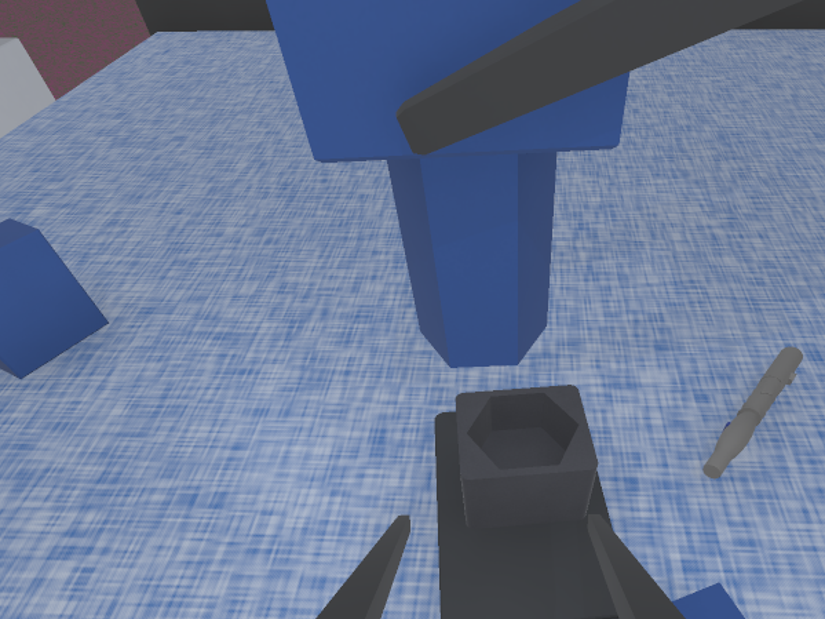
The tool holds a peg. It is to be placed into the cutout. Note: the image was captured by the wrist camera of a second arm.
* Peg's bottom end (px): [483, 328]
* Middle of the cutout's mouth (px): [523, 428]
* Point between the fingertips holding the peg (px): [400, 74]
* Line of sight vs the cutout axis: 43°
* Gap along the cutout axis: 44.9 mm
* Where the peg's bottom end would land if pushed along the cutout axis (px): [487, 430]
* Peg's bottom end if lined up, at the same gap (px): [527, 326]
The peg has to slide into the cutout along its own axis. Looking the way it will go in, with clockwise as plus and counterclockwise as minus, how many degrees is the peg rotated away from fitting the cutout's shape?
+4°
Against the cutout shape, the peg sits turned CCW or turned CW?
CW
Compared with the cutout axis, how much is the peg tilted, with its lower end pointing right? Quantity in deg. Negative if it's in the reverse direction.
1
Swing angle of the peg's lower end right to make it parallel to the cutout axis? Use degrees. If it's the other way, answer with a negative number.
-1
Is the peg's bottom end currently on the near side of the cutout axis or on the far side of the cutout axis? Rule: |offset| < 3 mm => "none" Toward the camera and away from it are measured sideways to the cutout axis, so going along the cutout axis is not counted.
none
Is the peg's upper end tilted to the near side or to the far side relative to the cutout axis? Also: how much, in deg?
Near side, 1°
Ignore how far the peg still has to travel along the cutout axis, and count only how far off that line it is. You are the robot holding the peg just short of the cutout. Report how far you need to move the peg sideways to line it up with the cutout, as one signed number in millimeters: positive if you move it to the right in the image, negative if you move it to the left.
+13.2 mm
